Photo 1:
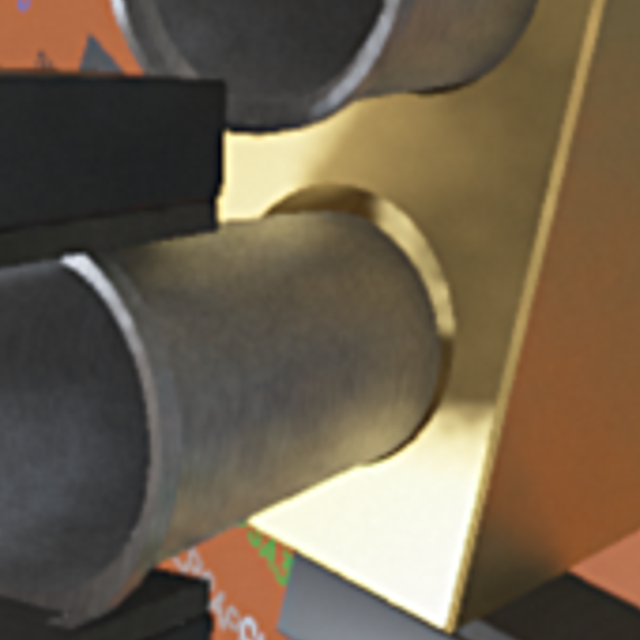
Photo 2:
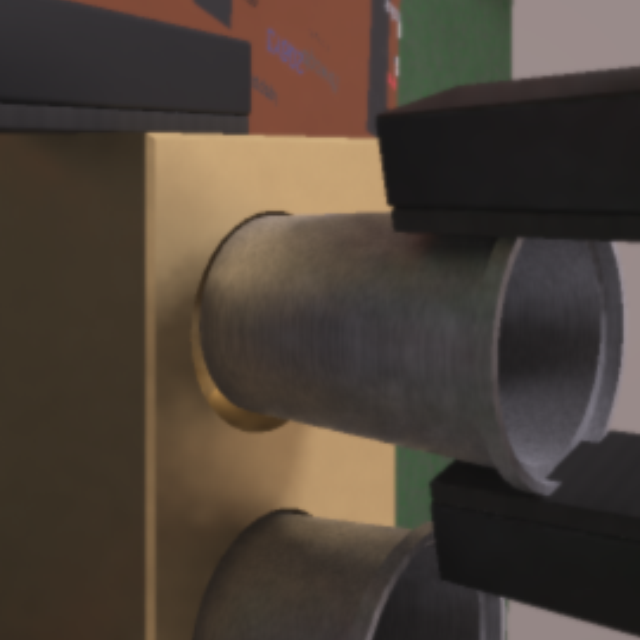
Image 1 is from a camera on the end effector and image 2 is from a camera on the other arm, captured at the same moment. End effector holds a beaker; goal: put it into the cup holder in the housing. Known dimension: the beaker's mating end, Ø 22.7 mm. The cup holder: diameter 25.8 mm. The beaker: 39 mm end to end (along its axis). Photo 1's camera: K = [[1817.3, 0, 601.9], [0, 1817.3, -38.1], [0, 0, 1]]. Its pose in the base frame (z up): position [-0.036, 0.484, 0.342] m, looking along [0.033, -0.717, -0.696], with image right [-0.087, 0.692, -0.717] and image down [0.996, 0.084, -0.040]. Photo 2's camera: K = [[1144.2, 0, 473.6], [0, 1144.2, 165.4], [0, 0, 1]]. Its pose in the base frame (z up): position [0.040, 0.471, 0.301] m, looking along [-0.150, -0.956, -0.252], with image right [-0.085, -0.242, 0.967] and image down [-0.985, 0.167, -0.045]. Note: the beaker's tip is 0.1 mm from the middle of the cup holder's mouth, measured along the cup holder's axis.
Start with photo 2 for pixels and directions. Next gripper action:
It's lined up and straight, so slide it straight in.
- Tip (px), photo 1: [336, 337]
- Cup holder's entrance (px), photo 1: [335, 325]
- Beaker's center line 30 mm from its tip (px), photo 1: [93, 402]
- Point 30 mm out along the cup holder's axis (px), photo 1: [92, 388]
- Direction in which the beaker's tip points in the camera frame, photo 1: [0.49, 0.01, 0.87]
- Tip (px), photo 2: [269, 313]
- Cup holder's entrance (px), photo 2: [271, 320]
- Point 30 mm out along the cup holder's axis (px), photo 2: [493, 342]
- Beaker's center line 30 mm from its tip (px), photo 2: [492, 333]
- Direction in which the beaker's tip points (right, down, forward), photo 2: [-0.86, 0.00, 0.51]
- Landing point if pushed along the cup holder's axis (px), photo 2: [268, 313]
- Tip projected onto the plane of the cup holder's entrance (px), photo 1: [337, 337]
